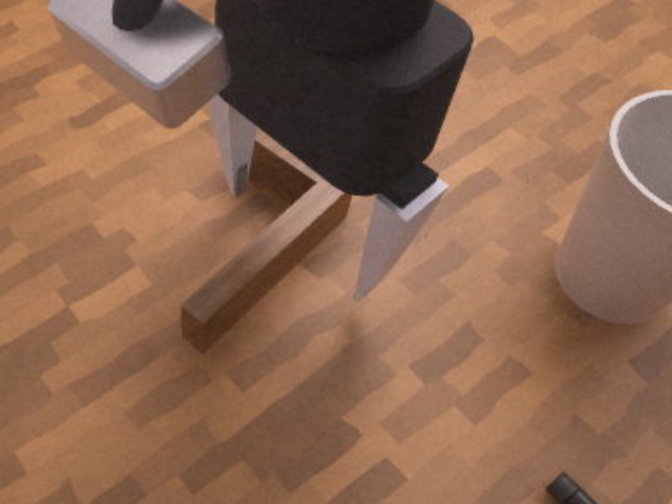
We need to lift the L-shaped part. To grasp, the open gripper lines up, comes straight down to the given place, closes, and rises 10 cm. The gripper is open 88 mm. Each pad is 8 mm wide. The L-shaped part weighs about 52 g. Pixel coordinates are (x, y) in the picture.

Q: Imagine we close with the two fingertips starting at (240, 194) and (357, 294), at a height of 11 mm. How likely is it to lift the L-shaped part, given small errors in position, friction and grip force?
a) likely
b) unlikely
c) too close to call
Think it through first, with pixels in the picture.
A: Way in: clear.
The fingers overlap it by 22 mm from their tips.
Width at the pads: 14 mm
Once gripped, the pads press on it head-on.
Weight: about 52 g
Center of mass: (274, 224), 13 mm horizontally from the middle of where it's gripped
The pads can hold that.
Answer: a
